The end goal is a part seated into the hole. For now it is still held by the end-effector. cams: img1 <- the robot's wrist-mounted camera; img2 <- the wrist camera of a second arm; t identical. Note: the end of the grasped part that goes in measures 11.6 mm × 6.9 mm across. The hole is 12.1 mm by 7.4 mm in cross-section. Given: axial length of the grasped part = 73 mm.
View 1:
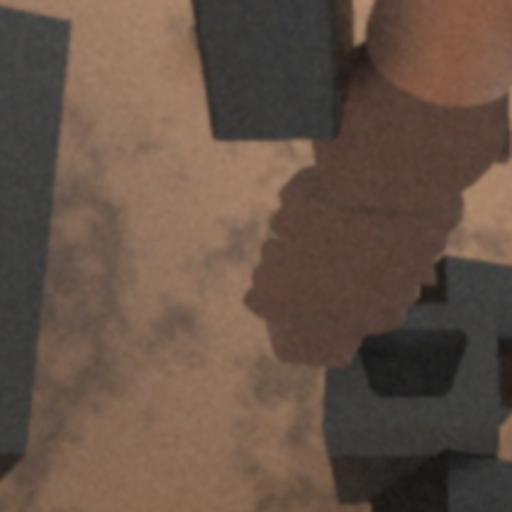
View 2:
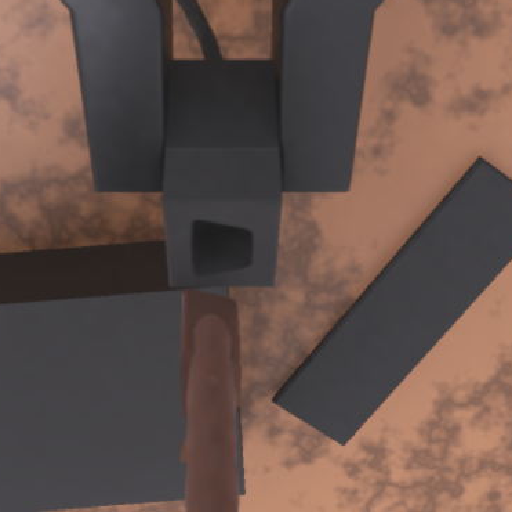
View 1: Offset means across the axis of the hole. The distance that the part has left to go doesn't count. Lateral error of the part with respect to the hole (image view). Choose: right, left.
Left

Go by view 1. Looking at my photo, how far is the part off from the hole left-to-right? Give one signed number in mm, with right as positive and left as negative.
-9.8 mm

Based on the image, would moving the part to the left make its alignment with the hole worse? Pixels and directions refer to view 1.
Yes

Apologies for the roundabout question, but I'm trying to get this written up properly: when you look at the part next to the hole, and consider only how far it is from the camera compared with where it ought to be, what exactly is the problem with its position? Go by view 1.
It's too far from the camera

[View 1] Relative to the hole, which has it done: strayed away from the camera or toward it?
away

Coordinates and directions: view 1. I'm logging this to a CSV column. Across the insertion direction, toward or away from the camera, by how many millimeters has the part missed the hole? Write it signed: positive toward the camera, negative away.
-3.1

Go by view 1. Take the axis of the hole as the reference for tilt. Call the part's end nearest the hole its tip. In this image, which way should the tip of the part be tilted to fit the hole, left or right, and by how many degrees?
Right, 14.9 degrees

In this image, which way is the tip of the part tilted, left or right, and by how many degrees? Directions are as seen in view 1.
Left, 14.9 degrees

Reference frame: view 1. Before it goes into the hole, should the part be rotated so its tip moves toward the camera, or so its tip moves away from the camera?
It should be rotated so its tip moves toward the camera.

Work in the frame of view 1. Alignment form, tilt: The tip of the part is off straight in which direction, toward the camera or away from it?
The tip is off straight by 3.6° away from the camera.
